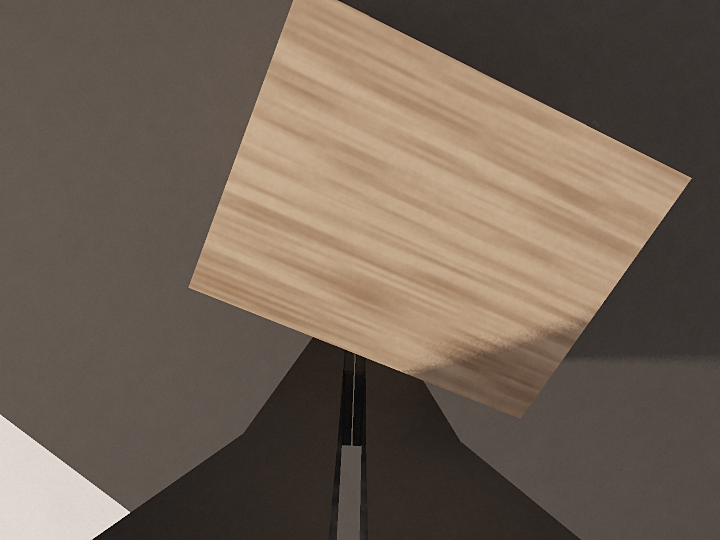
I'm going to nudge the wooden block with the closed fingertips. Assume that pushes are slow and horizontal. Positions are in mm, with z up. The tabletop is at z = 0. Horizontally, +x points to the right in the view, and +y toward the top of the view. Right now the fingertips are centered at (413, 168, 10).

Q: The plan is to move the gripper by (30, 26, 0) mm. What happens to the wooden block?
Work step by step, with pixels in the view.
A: The push goes from (354, 361) to (525, 235).
In the view, it goes mostly right.
The center of mass is at (414, 189). Projected to the push's height, it's at (409, 174).
The push's line passes below the center of mass.
Pushing right, below the center of mass, turns it counterclockwise.
Answer: It slides, and turns counterclockwise by about 40° (seen from above).

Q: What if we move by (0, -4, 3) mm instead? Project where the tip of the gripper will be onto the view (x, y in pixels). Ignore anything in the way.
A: (355, 388)

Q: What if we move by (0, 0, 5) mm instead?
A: (354, 375)
